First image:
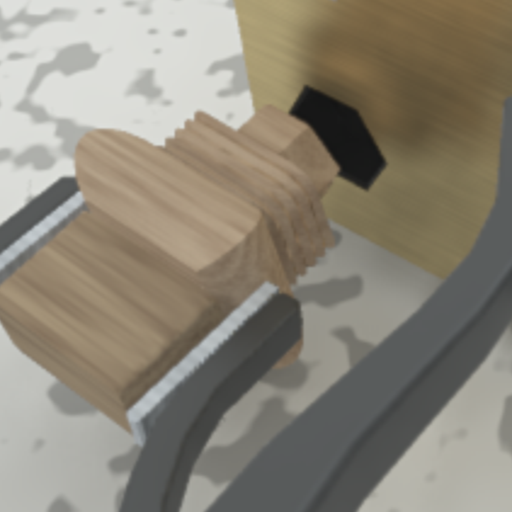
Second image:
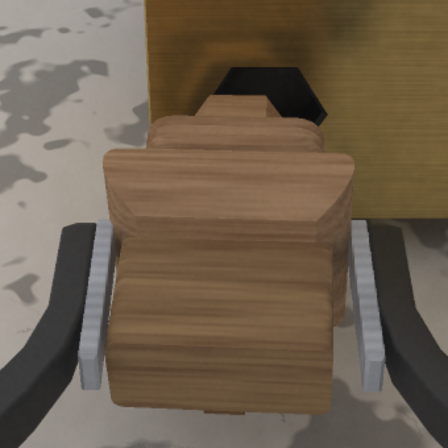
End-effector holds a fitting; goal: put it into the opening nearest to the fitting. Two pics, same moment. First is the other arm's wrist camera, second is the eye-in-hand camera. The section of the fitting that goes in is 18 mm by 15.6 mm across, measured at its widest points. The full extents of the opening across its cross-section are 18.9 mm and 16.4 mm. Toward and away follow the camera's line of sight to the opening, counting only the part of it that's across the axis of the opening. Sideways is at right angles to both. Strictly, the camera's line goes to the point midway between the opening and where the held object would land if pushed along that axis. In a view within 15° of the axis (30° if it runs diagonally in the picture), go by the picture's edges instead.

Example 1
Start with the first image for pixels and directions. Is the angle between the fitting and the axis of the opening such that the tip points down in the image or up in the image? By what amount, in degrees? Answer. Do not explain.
up, 2 degrees
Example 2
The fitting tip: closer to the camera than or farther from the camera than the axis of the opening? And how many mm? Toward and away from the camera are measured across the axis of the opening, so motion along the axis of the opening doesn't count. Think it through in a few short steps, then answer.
The first image: tip at [299, 145], opening at [336, 138]
The second image: tip at [238, 131], opening at [263, 114]
Let g be the gap along the axis, d the offset away from the first image's camera, and s the offset downward in the first image
s ≈ -3.0 mm
In the first image it looks 5.0 mm out along the axis: 0.86 g + 0.51 d = 5.0
In the second image it looks -4.0 mm across the axis (right is positive): -0.65 d + 0.76 s = -4.0
Solving: g = 4.2 mm, d = 2.6 mm
Answer: farther, 2.6 mm
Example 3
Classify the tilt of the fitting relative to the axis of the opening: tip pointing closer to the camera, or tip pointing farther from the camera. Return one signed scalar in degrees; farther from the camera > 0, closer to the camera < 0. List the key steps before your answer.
If it were straight, the fitting would be seen about 61° from end-on
It's seen about 69° from end-on
Its rear end leans 69 - 61 = 8° farther from the camera, so its tip points closer to the camera
Answer: -8
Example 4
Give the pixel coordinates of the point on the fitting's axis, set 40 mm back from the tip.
[108, 326]
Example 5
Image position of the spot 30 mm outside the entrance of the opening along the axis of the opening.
[202, 258]
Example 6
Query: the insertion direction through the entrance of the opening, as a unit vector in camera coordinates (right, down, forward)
[0.56, -0.54, 0.63]
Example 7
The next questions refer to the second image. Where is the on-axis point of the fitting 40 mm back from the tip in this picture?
[223, 328]
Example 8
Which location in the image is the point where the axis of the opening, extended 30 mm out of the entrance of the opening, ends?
[267, 232]
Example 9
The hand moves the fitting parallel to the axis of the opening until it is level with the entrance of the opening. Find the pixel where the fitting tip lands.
[238, 116]
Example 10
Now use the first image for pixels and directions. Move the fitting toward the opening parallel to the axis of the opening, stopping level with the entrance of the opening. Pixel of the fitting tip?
[317, 130]
